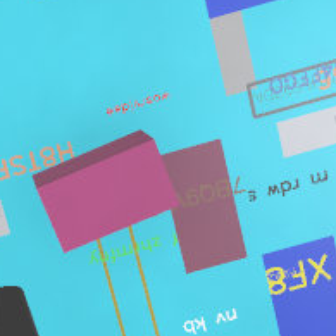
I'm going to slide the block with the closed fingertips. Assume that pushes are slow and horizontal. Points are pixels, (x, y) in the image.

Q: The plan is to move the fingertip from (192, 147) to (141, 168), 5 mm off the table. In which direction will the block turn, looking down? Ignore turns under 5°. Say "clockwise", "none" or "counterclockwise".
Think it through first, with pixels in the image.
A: In the image, it goes mostly left.
The center of mass is at (103, 189). Projected to the push's height, it's at (100, 185).
The push's line passes through the center of mass.
Pushing left, through the center of mass, slides it with almost no turn.
Answer: none
